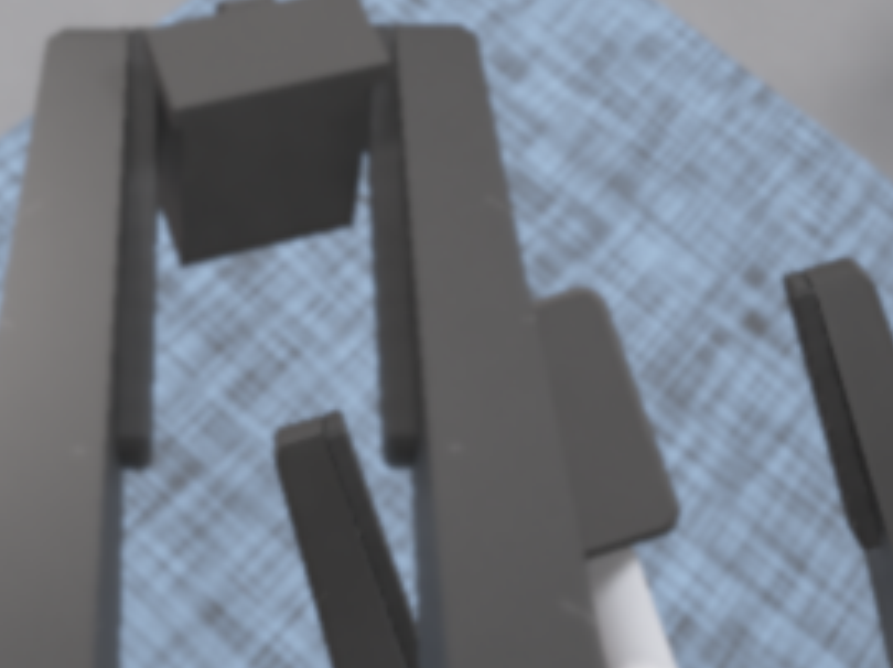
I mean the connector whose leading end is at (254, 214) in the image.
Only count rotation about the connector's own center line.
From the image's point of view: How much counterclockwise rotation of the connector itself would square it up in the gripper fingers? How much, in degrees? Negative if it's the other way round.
-17.4

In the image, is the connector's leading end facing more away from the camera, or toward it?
away

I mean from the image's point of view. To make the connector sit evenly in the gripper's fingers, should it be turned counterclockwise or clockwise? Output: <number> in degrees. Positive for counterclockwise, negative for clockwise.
-17.4

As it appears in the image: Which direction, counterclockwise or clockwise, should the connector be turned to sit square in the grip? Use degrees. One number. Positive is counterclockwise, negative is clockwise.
-17.4
